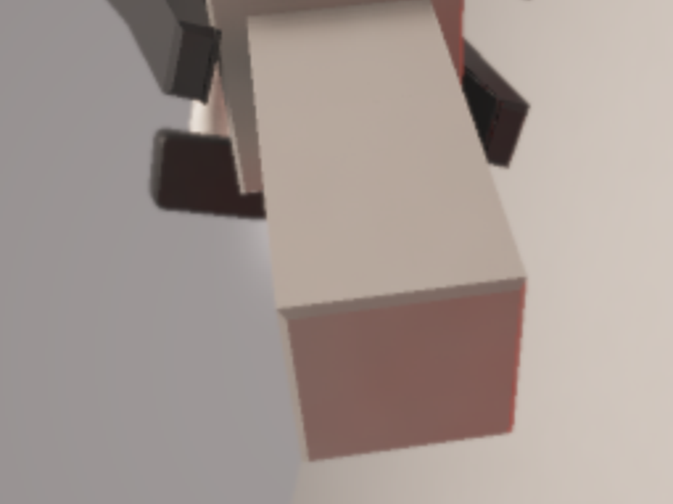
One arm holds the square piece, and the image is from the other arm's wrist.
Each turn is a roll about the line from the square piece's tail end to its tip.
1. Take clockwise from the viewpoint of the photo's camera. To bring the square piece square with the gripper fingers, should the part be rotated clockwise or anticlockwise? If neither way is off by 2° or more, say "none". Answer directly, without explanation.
Clockwise

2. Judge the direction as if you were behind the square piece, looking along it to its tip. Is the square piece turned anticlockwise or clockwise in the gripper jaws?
Clockwise

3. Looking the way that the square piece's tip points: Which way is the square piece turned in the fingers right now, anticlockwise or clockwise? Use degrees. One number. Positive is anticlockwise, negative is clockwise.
-22
